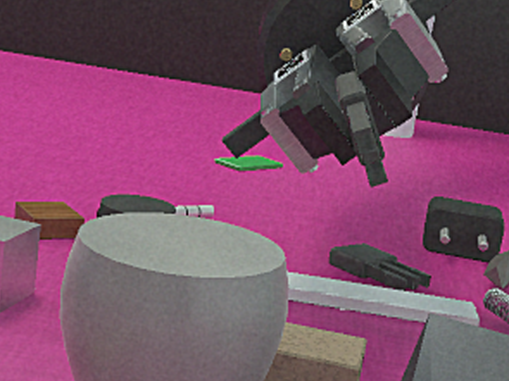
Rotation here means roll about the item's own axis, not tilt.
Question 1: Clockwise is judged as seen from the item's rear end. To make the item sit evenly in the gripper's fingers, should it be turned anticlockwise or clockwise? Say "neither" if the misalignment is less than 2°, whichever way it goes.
clockwise
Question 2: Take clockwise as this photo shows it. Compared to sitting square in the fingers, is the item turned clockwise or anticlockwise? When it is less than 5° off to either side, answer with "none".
clockwise
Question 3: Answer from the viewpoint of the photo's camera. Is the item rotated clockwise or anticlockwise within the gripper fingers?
clockwise
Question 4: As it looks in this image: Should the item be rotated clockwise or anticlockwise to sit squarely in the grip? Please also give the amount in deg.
anticlockwise, 18°
